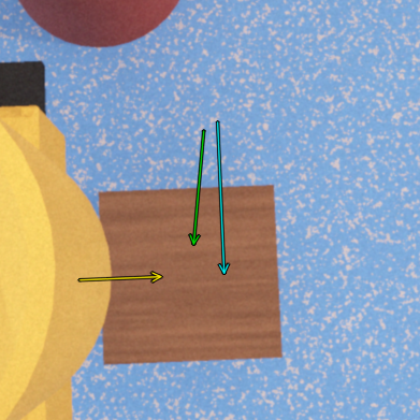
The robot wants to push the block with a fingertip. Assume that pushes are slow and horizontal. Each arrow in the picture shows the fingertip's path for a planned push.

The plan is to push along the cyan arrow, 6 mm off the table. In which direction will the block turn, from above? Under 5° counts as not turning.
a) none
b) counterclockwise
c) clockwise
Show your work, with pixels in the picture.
The push goes from (217, 121) to (224, 273).
In the picture, it goes mostly down.
The center of mass is at (190, 274).
The push's line passes right of the center of mass.
Pushing down, right of the center of mass, turns it clockwise.
Answer: c
